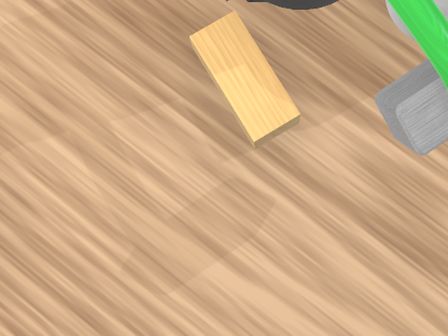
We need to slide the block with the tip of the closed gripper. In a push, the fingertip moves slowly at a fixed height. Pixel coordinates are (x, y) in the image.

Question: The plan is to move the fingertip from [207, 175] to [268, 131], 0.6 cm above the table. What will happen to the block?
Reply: It slides, and turns counterclockwise by about 30° (seen from above).
